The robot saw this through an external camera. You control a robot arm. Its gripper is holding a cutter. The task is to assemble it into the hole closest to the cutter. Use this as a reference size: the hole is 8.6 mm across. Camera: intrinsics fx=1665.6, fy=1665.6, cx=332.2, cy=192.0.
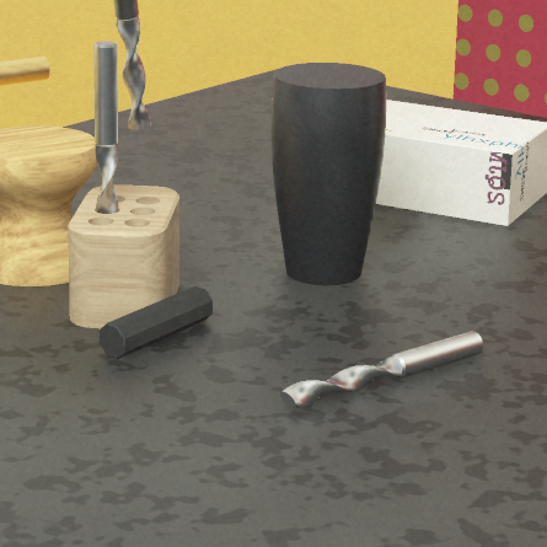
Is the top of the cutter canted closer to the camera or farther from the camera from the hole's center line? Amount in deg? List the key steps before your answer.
If it were straight, the cutter would be seen about 75° from end-on
It's seen about 59° from end-on
Its top leans 75 - 59 = 16° closer to the camera, so its bottom points farther from the camera
Answer: 16 deg closer
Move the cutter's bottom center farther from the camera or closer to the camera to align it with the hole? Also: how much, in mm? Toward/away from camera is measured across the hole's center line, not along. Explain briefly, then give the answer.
Bottom at (139, 126), hole at (147, 200)
Gap along the axis ≈ 26.3 mm
Pushed straight in, it lands at (139, 199)
Its miss has a component of 1.5 px farther from the camera
Scale that way ≈ 0.87 px/mm
Offset = 1.5 / 0.87 = 1.7 mm
Answer: 1.7 mm closer
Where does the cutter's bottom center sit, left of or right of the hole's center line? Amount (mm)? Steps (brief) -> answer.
Bottom at (139, 126), hole at (147, 200)
Gap along the axis ≈ 26.3 mm
Pushed straight in, it lands at (139, 199)
Its miss has a component of 8.2 px left
Scale that way ≈ 2.87 px/mm
Offset = 8.2 / 2.87 = 2.9 mm
Answer: 2.9 mm left
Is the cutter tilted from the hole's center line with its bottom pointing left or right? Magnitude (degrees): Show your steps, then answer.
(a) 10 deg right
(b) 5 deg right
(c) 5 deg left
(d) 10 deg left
Bottom at (139, 126)
30 mm back along its center line: (131, 50)
If it were straight, that would be at (139, 42)
The difference has a component of 7.9 px left
At about 2.97 px/mm, that's 7.9 / 2.97 = 2.7 mm
Its top leans asin(2.7 / 30) = 5° that way, so its bottom points right
Answer: b
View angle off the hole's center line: 72 deg
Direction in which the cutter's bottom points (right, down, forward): [0.03, 0.83, 0.55]
